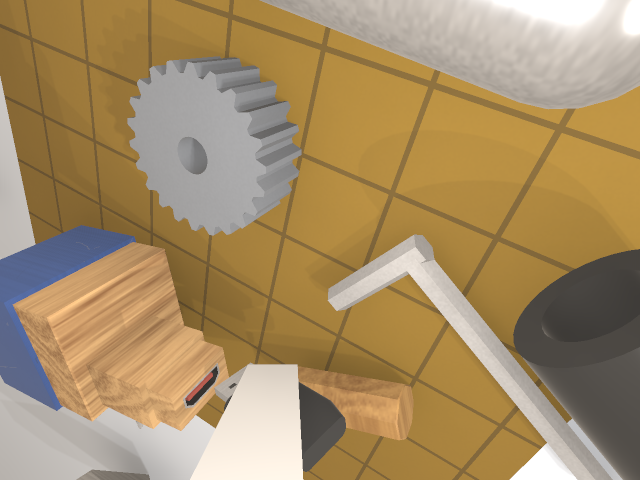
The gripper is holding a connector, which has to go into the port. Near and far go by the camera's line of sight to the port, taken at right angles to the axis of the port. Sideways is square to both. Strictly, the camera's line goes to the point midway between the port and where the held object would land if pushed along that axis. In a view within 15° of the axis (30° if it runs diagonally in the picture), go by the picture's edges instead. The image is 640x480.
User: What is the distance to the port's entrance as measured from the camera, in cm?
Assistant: 13.9 cm

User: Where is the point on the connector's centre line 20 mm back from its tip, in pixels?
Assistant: (275,409)

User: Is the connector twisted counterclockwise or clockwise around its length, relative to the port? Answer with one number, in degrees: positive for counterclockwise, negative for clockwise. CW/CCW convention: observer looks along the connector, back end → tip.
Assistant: -2.1

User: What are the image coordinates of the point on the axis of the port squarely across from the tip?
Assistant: (224,395)

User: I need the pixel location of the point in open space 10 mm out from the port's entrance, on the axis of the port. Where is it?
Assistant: (228,397)

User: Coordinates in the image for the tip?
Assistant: (234,380)

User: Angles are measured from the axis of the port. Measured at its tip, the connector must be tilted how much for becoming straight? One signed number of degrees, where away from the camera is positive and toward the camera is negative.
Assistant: -13.6°

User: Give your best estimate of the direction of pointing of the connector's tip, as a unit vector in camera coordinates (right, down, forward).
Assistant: [-0.73, -0.18, 0.66]

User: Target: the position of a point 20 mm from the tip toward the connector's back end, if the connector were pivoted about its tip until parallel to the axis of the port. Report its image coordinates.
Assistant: (288,400)

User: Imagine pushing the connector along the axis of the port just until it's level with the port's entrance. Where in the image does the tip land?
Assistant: (213,372)

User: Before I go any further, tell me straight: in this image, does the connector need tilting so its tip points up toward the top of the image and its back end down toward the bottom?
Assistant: No

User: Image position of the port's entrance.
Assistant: (202,387)

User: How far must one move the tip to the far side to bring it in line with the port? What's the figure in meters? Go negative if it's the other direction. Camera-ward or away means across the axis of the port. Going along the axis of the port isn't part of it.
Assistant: -0.0019

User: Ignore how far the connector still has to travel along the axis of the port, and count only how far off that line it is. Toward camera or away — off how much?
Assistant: 1.9 mm away from the camera.

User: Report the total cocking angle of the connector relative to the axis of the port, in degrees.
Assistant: 16.7
